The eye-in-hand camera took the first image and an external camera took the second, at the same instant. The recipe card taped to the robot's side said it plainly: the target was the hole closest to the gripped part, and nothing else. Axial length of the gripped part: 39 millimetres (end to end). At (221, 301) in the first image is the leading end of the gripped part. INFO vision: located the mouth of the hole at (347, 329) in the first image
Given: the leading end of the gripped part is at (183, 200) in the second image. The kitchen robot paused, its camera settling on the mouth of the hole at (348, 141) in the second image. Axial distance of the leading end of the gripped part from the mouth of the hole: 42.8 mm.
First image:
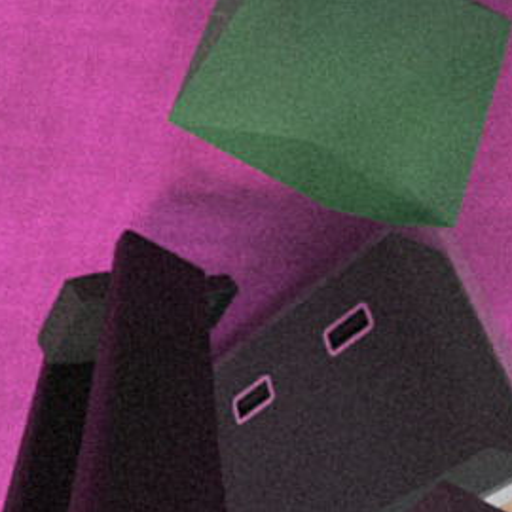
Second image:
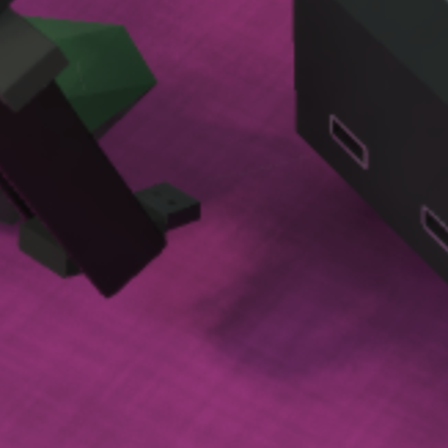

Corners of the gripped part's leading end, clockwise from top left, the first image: (229, 272), (240, 288), (214, 329), (203, 313)
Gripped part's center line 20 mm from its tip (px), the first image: (144, 311)
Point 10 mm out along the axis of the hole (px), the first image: (318, 320)
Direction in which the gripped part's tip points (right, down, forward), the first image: [0.76, 0.03, 0.65]
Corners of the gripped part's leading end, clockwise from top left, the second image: (165, 180), (202, 201), (200, 219), (164, 198)
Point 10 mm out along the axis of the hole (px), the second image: (312, 159)
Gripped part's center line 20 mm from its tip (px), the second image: (112, 225)
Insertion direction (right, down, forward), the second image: [0.83, -0.38, 0.41]
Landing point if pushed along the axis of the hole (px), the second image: (343, 120)
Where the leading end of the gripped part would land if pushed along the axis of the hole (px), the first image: (360, 343)
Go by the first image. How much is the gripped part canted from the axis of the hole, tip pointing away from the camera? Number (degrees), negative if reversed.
+7
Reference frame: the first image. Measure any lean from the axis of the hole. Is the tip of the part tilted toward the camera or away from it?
away
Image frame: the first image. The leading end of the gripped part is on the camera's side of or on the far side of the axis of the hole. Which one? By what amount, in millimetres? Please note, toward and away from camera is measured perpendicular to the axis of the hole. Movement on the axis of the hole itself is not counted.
5 mm to the camera's side
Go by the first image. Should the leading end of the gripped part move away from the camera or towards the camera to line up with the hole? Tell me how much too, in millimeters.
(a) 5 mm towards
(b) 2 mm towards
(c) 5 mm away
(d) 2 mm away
c
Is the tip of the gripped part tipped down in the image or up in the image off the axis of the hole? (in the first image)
Up
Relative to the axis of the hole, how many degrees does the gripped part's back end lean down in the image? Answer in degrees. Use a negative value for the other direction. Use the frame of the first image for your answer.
+17
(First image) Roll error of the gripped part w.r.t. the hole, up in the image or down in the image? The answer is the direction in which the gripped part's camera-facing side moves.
Up
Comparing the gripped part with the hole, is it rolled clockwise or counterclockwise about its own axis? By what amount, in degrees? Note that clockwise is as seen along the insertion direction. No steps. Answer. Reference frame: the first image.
11° counterclockwise
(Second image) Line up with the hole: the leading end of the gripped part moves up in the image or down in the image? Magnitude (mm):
5 mm down
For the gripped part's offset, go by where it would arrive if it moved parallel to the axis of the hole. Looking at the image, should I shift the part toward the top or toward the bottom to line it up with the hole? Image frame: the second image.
Shift it toward the bottom of the image.
